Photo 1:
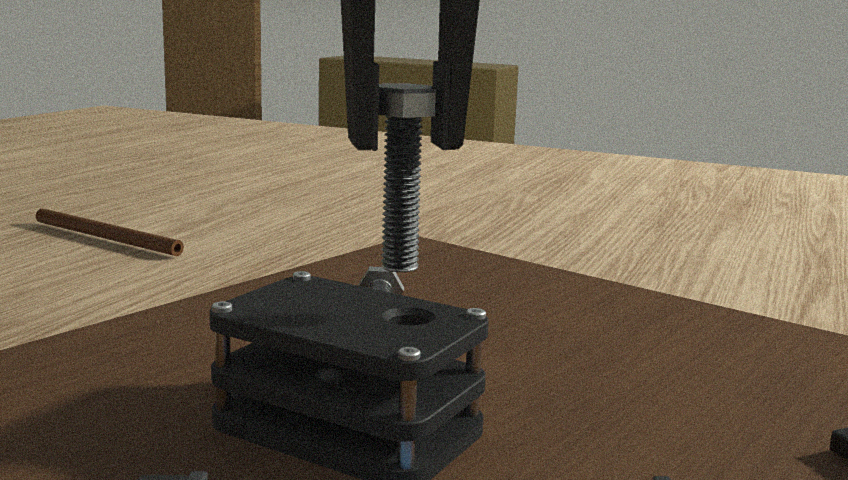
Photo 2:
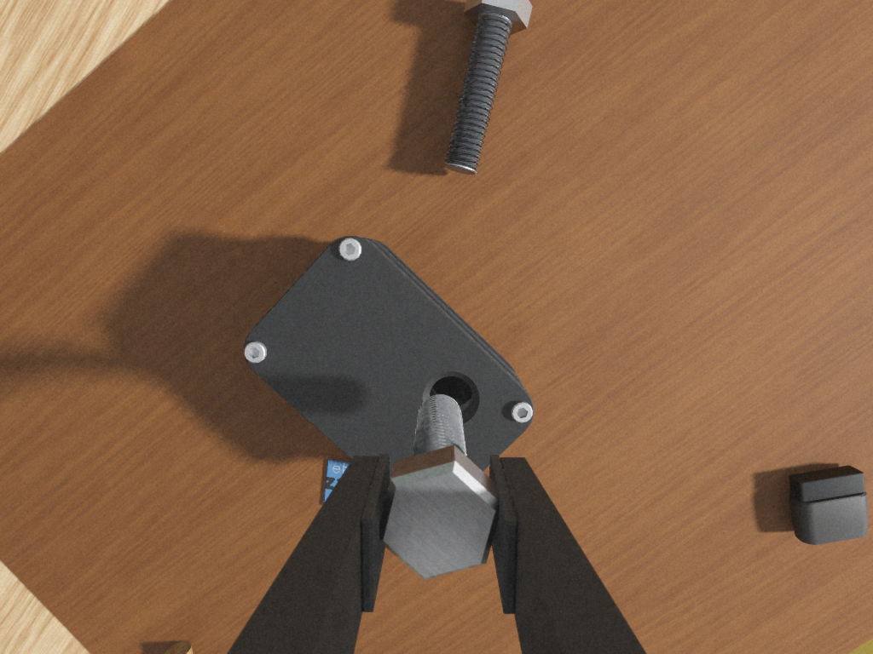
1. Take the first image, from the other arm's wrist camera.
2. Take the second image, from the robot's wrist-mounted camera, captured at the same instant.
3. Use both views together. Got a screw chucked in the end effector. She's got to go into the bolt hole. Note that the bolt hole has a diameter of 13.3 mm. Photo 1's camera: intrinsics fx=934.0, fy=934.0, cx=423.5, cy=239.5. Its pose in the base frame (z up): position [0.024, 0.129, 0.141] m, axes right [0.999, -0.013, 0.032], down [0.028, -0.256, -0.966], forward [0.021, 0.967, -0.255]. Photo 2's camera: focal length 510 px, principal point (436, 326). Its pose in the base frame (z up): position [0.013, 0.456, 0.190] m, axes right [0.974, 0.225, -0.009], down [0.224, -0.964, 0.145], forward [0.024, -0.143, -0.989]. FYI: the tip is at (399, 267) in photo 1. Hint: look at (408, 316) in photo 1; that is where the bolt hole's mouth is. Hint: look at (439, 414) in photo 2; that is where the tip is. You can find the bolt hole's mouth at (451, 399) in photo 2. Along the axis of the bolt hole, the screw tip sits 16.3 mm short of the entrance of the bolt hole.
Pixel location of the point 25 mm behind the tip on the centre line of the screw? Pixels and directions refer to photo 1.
(401, 190)

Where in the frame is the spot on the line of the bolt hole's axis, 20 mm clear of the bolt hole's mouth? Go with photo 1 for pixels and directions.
(410, 256)

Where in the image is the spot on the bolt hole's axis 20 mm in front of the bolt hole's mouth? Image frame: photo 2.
(452, 420)

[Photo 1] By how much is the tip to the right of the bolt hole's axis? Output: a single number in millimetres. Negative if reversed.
-3.4

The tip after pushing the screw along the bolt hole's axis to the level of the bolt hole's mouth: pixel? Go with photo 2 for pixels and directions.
(440, 397)

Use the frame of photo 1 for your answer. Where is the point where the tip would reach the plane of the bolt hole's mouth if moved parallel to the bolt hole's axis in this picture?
(398, 316)

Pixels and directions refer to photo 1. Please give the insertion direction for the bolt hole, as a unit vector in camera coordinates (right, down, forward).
[-0.03, 0.97, 0.26]

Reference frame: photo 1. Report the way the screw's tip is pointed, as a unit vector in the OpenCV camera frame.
[-0.03, 0.97, 0.26]

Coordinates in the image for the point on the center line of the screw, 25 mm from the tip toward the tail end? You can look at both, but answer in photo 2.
(439, 449)

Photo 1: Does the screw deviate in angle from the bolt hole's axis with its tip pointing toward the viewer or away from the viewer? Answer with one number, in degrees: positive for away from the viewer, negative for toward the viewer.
0
